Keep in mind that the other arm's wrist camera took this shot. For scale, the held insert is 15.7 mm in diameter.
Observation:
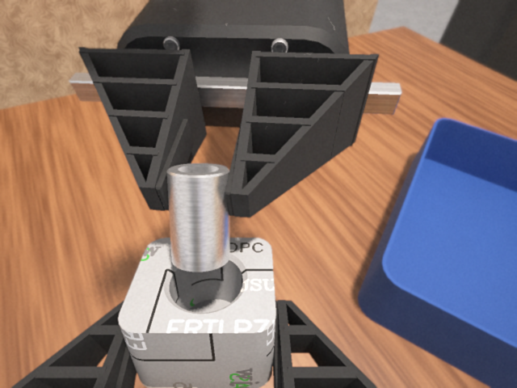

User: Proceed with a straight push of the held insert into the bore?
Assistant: No. Tilt the held insert's tail end 4.8 degrees left and 16.1 degrees closer to the camera, pivoting on its tip. Shift the held insert 3.6 mm closer to the camera. Then guide it straight in.
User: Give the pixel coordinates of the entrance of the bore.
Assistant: (206, 278)
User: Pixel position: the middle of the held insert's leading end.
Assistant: (201, 257)
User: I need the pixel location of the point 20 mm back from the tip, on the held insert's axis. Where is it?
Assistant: (199, 187)
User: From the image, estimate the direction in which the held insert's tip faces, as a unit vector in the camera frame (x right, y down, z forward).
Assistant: [-0.02, 0.96, 0.28]
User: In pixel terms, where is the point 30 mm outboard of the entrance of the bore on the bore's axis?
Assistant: (195, 184)
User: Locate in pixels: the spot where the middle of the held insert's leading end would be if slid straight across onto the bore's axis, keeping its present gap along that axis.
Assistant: (204, 266)
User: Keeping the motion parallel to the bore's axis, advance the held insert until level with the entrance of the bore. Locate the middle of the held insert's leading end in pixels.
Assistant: (202, 269)
